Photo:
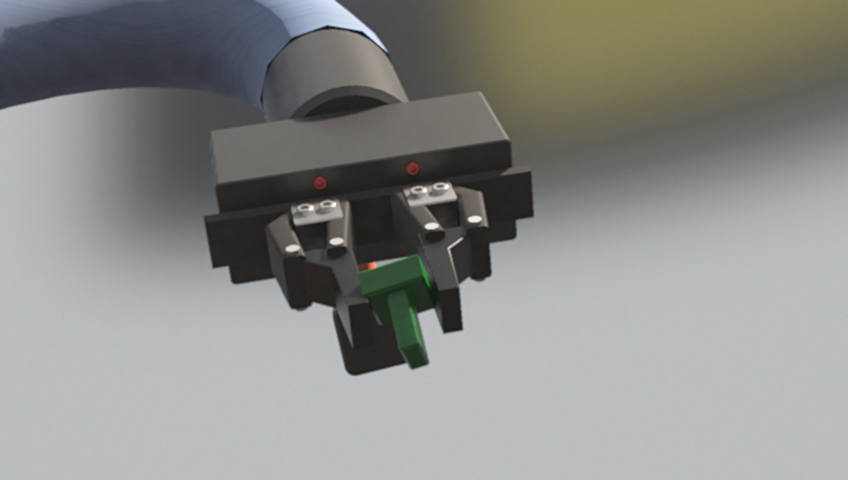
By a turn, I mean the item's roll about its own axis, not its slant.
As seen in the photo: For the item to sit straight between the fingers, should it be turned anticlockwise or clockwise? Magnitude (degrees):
Clockwise, 14 degrees
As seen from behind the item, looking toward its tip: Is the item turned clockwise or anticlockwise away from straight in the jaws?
Clockwise
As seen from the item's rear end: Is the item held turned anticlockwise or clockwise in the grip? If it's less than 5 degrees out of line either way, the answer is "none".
Clockwise
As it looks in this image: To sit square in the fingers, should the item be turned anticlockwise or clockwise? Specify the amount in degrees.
Clockwise, 14 degrees
